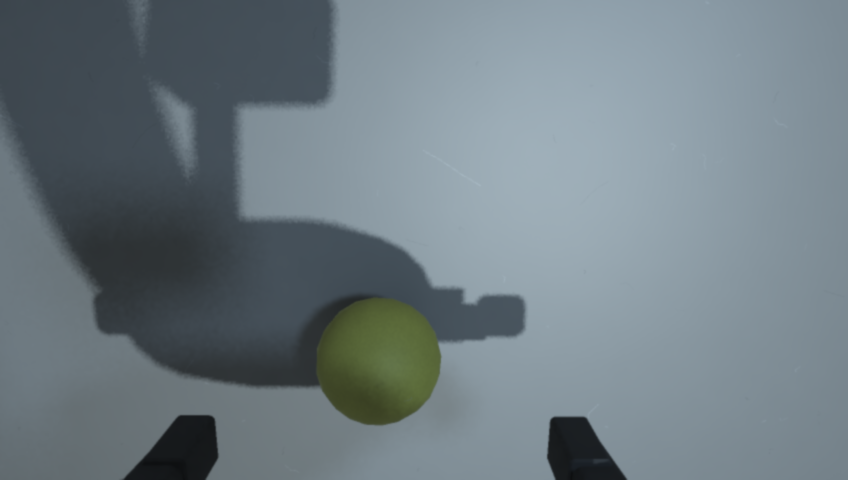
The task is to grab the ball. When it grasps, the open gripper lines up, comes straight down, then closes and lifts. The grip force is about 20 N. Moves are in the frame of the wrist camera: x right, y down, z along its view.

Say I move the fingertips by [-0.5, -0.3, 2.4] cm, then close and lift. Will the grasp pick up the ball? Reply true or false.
false

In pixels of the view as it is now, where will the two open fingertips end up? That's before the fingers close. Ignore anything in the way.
[232, 397] and [511, 398]
